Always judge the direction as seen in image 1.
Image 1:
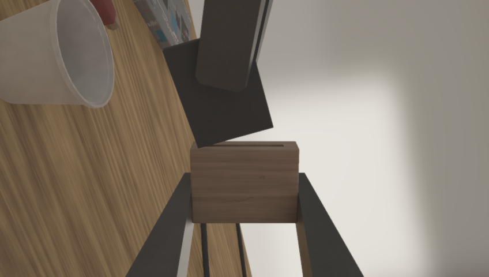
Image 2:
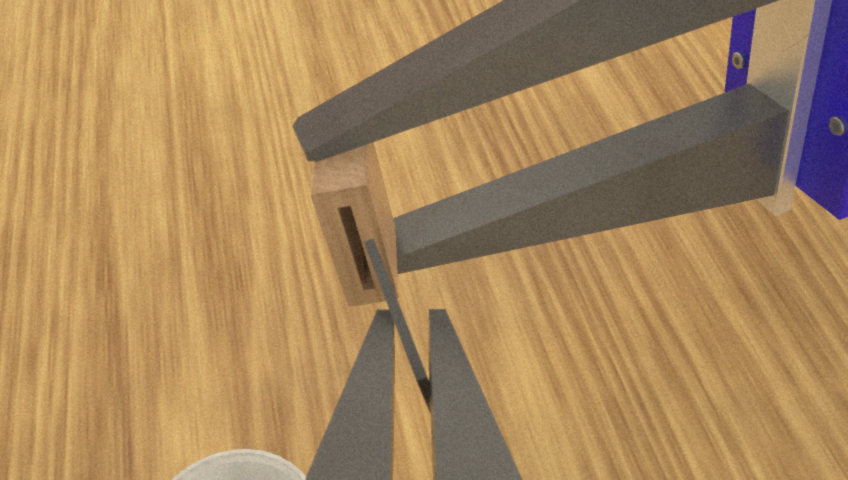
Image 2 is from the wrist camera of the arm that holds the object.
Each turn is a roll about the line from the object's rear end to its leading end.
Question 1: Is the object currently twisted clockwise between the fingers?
no

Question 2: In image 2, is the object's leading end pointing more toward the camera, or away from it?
away

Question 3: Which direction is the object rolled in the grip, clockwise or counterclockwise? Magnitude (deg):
9 degrees counterclockwise
